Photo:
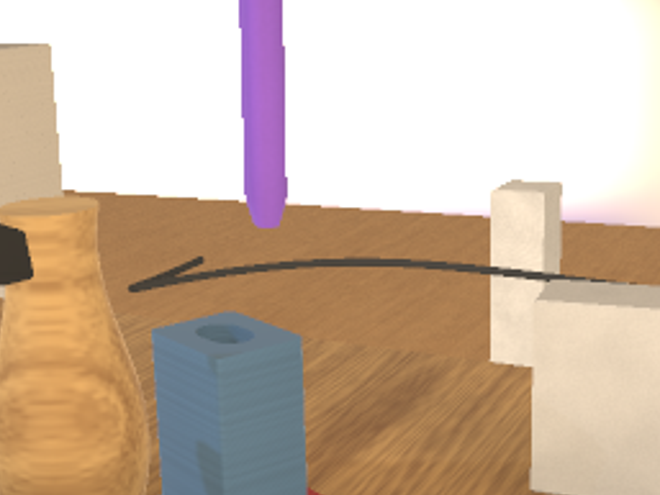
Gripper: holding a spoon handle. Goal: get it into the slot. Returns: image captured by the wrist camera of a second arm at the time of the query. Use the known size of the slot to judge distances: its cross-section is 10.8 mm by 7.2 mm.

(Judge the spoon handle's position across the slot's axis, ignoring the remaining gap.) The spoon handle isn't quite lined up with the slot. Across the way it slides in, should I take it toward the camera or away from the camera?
away

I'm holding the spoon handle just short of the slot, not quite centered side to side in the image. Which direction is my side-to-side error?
Rightward.

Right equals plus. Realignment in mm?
-6.6 mm
